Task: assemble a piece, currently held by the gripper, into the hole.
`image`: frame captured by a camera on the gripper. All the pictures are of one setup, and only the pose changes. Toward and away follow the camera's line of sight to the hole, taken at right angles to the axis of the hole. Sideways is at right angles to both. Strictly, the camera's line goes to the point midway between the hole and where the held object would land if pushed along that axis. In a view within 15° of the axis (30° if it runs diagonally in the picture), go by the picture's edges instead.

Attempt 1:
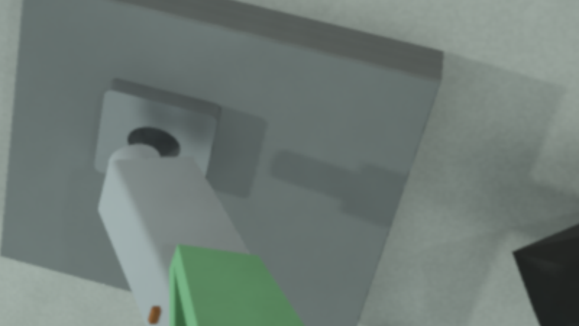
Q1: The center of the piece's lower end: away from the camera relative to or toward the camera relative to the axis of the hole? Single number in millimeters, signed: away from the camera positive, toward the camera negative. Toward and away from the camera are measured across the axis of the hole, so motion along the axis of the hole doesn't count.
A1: -0.9
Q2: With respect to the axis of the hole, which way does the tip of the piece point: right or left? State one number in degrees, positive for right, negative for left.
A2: -33
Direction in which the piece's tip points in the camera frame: [-0.32, -0.66, 0.68]
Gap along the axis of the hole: 6.4 mm

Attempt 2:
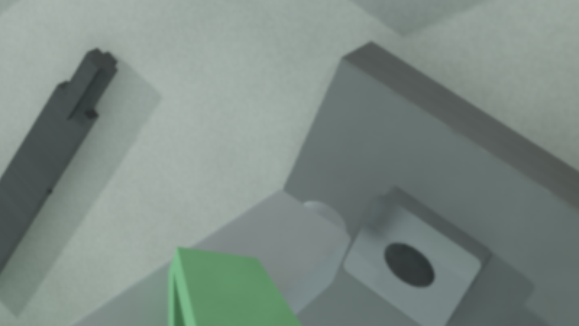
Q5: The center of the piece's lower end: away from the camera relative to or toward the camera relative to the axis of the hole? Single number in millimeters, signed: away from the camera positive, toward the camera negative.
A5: 4.5
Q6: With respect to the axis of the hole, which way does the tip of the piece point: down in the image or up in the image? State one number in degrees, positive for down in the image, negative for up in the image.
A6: -1
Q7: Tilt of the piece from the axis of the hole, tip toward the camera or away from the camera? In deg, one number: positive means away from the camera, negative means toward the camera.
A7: -2
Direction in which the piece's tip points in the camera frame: [0.62, -0.38, 0.68]
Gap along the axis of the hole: 2.5 mm

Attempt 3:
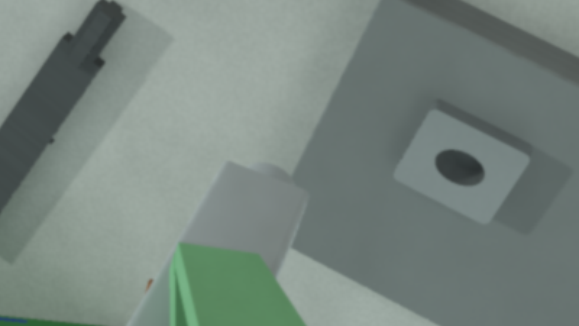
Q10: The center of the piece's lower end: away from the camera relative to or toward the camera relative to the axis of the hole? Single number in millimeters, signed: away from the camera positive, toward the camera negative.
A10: -0.1
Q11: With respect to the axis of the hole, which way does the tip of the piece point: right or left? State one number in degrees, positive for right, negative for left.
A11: -3
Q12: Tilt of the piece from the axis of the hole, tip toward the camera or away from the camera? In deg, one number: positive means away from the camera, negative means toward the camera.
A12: -3
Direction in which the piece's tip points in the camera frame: [0.35, -0.57, 0.75]
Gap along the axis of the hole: 24.4 mm

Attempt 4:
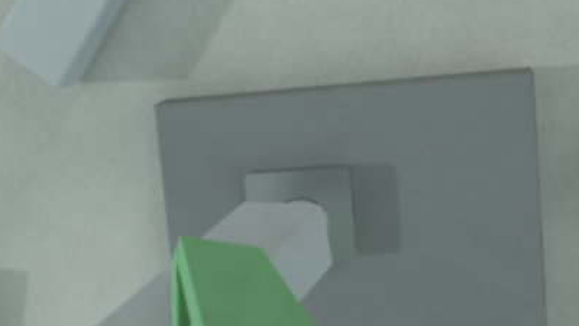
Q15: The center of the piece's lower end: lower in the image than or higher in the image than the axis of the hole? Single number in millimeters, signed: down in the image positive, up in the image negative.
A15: -3.8
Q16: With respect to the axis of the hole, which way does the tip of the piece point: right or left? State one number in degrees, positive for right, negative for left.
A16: 19
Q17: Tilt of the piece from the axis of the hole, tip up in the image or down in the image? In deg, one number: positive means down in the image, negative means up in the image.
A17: -15
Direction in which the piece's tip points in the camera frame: [0.53, -0.41, 0.74]
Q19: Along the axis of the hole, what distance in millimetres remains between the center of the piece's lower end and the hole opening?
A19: Hard to tell when looking along the axis: probably 4 to 23 mm. A side view would help.

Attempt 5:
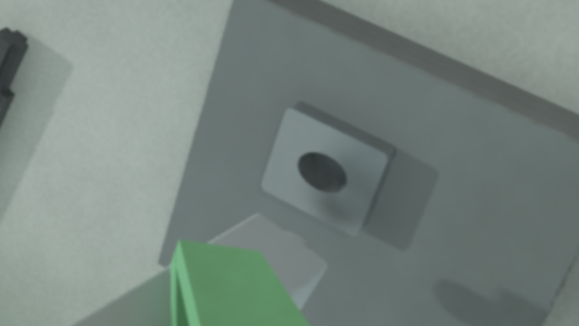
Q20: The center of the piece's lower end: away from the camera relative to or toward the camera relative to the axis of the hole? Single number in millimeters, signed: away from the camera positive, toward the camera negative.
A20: 7.6
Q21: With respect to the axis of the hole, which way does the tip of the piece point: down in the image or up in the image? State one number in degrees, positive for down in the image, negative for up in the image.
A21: 3
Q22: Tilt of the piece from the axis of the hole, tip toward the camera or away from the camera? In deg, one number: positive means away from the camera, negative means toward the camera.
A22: 6
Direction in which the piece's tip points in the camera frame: [0.50, -0.26, 0.83]
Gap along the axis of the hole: 7.8 mm

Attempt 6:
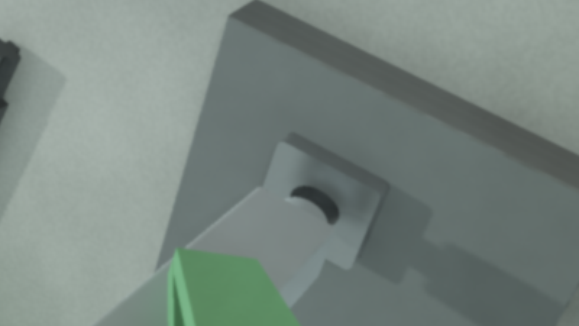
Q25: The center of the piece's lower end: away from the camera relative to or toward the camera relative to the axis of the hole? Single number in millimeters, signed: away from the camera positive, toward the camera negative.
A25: 0.0
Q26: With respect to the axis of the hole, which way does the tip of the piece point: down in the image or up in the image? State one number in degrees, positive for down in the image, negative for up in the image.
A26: 0
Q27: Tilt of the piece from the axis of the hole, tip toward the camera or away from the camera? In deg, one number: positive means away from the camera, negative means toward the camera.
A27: 0
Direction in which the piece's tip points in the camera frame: [0.53, -0.41, 0.74]
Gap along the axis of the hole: 3.2 mm

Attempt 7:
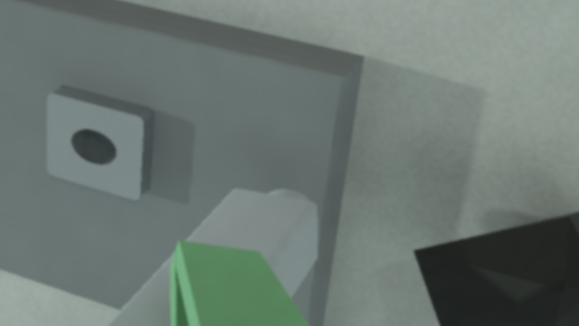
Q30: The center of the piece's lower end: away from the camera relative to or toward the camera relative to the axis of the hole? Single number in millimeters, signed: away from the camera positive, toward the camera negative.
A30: -19.1
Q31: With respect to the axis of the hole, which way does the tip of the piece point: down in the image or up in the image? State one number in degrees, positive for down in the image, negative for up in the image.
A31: -1
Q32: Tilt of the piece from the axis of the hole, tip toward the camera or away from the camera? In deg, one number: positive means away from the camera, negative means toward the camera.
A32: -2
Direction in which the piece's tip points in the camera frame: [0.46, -0.47, 0.75]
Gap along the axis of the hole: 1.4 mm

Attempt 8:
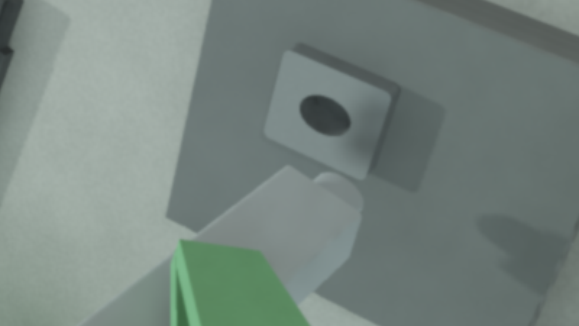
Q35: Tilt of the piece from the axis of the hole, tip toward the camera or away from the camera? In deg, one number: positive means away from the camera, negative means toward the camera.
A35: -14
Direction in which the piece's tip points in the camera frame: [0.67, -0.50, 0.54]
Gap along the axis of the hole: 7.2 mm
